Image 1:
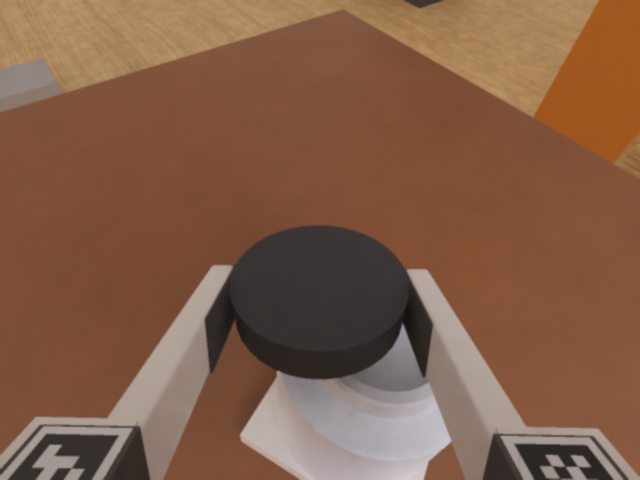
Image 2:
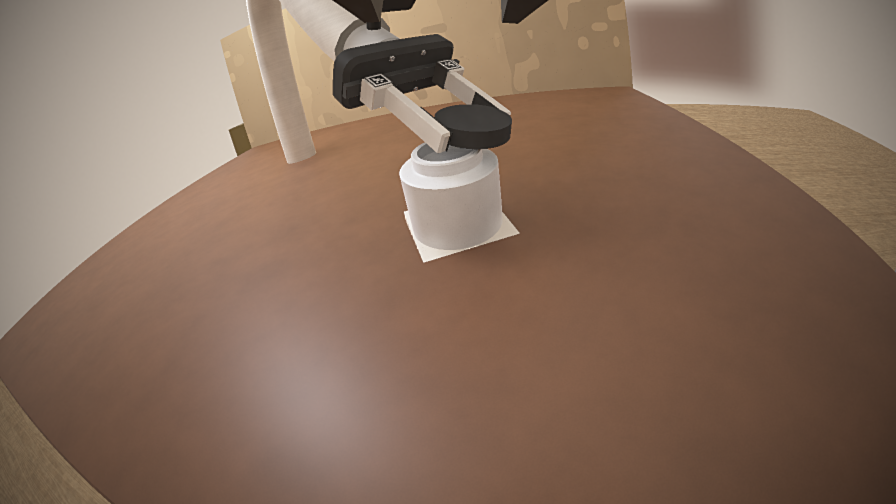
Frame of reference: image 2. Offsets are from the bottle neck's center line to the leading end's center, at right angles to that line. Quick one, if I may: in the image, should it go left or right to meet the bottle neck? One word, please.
left
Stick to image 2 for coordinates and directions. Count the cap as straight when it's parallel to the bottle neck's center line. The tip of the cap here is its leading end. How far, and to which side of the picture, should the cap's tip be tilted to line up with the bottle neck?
8.9° to the right
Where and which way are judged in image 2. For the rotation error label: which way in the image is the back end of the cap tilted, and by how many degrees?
Right, 8.9°
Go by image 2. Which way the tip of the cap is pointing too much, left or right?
It points too much to the left.
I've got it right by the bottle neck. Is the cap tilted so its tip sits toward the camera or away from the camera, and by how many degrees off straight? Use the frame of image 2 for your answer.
Tip away from the camera, 3.0°
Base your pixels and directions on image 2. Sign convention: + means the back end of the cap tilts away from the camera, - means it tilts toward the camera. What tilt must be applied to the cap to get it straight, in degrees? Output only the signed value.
+3.0
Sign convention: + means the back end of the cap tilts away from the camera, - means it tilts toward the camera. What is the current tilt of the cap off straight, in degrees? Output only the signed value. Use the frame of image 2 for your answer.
-3.0
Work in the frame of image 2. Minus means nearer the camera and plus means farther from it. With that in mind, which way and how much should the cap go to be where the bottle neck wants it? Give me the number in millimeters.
-12.3 mm
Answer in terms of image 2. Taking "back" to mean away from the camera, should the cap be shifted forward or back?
forward
